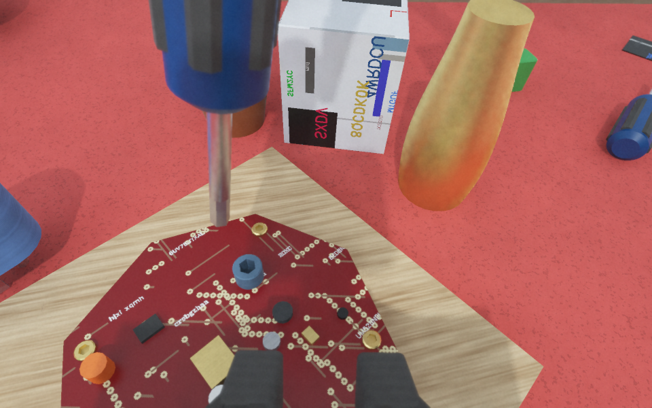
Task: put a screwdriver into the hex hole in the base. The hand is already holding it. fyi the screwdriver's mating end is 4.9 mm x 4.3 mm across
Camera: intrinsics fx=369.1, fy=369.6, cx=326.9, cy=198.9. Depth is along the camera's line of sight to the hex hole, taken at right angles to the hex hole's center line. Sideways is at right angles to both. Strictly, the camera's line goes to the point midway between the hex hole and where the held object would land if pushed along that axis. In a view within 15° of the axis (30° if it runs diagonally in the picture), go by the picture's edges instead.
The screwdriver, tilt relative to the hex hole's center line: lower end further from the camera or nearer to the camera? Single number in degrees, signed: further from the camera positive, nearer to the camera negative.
0

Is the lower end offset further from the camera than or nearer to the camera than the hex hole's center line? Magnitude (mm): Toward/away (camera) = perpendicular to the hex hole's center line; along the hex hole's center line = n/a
Nearer, 0.6 mm

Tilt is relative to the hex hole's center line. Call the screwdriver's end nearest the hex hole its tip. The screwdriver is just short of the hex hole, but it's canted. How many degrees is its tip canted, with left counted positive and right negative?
+10°

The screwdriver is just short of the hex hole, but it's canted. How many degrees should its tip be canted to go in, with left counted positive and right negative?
-10°
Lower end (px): (220, 220)
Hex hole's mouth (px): (247, 266)
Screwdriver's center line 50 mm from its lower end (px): (218, 28)
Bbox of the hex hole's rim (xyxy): [239, 259, 255, 273]
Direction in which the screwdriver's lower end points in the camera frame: [-0.20, 0.67, 0.71]

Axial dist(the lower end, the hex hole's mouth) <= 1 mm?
No
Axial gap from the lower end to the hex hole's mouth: 27.2 mm
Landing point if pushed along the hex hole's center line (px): (235, 271)
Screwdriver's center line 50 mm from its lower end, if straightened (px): (163, 31)
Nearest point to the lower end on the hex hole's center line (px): (234, 215)
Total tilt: 10°
